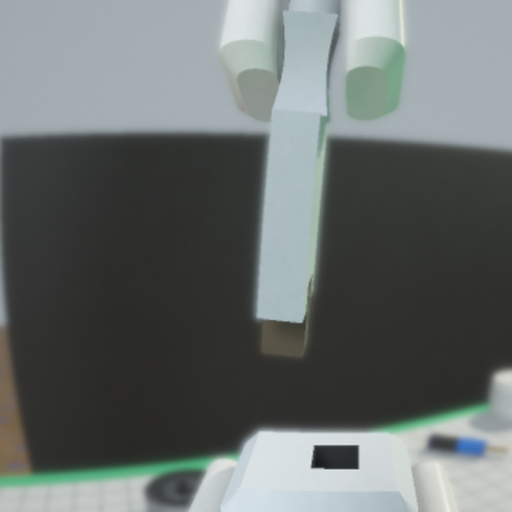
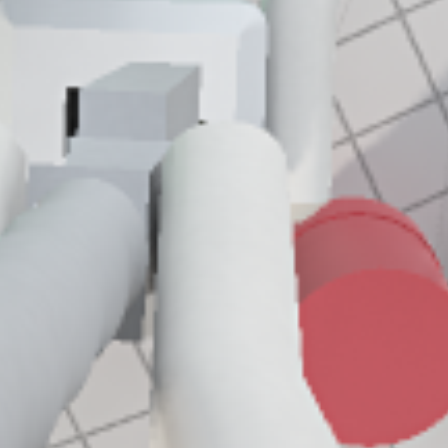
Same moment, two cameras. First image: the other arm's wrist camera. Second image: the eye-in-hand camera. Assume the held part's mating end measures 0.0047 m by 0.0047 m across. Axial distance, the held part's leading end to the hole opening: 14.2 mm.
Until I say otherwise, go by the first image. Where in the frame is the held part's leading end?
(284, 348)
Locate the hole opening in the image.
(335, 456)
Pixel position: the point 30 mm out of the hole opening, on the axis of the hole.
(332, 209)
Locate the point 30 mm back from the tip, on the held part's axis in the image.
(307, 79)
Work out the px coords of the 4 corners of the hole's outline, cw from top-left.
(315, 445), (357, 445), (357, 468), (311, 468)
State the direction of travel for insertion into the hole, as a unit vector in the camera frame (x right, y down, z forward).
[0.00, 0.98, 0.18]
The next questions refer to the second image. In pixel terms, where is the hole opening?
(101, 124)
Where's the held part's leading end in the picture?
(171, 152)
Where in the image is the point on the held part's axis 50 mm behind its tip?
(26, 322)
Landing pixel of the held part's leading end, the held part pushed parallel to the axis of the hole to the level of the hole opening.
(172, 127)
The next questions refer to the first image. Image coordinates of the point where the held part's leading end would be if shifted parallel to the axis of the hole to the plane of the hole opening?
(290, 455)
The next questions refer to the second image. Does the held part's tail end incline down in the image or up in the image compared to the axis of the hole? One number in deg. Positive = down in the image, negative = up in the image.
0
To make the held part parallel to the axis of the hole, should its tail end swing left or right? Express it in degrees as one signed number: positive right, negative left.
6
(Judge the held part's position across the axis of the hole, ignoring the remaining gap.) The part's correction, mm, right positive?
-5.6 mm
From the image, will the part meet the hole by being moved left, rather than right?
Yes
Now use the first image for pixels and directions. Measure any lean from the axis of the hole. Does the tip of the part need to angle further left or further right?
Further right
